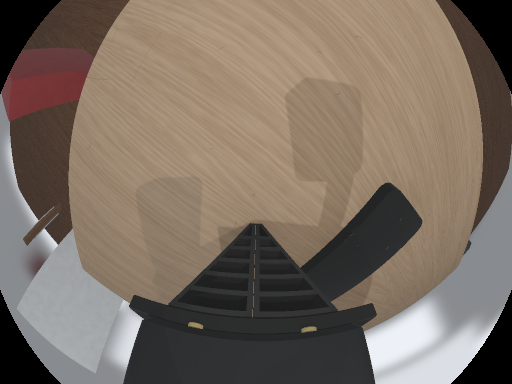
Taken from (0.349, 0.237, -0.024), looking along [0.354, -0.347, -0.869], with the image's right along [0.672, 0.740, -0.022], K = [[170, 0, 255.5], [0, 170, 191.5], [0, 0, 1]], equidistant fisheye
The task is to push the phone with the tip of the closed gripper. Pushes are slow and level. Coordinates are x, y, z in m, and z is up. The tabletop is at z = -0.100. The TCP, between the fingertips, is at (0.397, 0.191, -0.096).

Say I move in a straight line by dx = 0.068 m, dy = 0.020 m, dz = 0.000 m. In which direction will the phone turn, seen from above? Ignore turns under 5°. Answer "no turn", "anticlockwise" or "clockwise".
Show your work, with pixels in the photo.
The push goes from (255, 229) to (335, 263).
In the photo, it goes mostly right.
The center of mass is at (345, 268).
The push's line passes through the center of mass.
Pushing right, through the center of mass, slides it with almost no turn.
Answer: no turn

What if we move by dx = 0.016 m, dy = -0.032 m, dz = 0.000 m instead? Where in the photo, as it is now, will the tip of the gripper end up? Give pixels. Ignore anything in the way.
(237, 263)

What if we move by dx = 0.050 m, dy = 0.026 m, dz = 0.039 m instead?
(351, 299)
